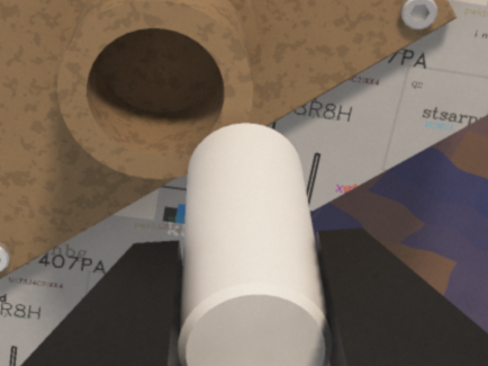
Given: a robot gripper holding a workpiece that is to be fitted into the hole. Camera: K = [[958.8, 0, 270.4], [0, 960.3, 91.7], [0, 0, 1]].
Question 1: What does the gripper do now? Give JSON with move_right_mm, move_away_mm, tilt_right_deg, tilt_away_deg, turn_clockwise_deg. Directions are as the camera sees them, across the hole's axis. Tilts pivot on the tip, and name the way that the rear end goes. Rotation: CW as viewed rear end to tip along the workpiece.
{"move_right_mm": -14.1, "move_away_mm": -13.2, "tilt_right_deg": 0, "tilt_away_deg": 0, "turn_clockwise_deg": 0}
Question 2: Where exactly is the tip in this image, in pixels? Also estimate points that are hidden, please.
(244, 172)
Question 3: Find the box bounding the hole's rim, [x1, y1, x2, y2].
[86, 28, 224, 153]
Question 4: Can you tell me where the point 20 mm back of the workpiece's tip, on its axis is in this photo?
(248, 240)
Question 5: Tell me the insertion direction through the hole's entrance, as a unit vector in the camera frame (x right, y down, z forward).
[-0.05, -0.40, 0.92]
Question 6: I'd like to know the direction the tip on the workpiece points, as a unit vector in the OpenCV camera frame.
[-0.05, -0.40, 0.92]
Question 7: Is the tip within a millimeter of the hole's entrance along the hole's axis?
yes
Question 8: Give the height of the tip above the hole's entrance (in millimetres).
0.2
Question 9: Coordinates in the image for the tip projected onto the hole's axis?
(155, 93)
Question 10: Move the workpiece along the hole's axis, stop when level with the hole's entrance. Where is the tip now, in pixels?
(244, 172)
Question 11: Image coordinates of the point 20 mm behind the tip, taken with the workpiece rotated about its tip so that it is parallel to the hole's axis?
(248, 240)
